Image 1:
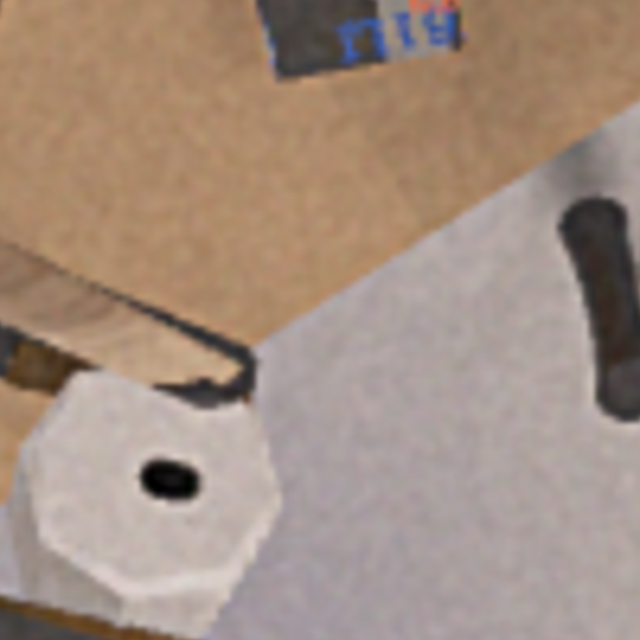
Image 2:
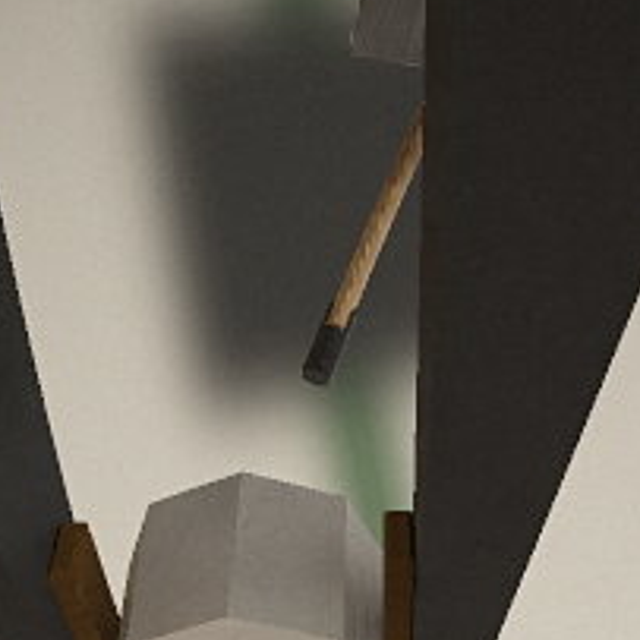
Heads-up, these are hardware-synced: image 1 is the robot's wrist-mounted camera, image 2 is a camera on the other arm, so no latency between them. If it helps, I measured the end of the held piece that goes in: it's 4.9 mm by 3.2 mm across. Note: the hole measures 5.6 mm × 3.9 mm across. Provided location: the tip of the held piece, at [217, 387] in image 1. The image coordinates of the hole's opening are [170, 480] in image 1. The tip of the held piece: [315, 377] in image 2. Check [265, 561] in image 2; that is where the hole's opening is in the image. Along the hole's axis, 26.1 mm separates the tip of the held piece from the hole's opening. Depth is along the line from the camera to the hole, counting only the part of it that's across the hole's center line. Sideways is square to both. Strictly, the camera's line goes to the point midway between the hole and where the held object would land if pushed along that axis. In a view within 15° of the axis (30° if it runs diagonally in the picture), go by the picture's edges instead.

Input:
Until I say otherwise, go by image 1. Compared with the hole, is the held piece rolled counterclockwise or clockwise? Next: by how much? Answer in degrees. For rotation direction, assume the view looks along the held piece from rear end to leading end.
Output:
Counterclockwise, 12°
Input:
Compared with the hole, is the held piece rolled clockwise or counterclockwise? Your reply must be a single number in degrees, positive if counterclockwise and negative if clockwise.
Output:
12
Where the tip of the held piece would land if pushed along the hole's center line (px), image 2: [304, 561]
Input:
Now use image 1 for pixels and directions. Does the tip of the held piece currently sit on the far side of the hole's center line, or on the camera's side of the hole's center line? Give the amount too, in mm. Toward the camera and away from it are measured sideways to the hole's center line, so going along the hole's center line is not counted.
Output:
Camera's side, 3.6 mm
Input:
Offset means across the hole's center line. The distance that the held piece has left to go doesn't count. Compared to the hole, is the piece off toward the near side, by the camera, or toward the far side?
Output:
Toward the near side, 3.6 mm.
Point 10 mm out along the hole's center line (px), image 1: [189, 432]
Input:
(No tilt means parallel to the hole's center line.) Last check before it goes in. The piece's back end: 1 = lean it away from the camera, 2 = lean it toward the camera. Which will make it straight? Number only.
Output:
1
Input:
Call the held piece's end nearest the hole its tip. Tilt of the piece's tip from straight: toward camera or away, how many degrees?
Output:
Away, 26°
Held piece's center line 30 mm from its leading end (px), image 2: [406, 162]
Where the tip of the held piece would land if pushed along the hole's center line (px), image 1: [164, 518]
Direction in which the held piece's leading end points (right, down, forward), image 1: [0.51, 0.12, 0.85]
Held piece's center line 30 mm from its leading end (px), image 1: [54, 307]
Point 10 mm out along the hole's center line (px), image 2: [271, 483]
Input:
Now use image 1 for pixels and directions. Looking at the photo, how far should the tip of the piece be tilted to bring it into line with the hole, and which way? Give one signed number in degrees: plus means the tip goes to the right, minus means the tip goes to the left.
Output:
-22°
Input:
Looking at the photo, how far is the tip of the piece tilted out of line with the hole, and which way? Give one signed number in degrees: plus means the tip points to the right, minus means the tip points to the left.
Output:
22°
